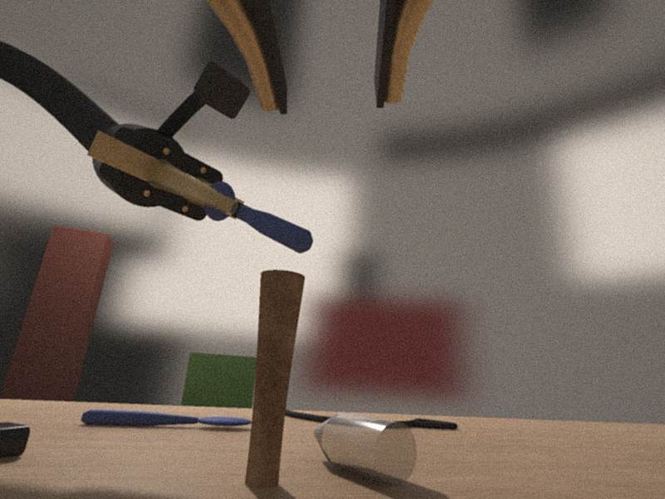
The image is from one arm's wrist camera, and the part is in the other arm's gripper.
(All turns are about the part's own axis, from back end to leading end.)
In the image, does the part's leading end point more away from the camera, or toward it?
Toward
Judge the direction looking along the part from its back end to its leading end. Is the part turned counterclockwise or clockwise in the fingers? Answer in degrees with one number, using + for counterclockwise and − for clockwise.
-5
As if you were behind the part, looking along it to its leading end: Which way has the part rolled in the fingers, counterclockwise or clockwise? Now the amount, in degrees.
5 degrees clockwise
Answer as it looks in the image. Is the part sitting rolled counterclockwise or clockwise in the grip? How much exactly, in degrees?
5 degrees counterclockwise
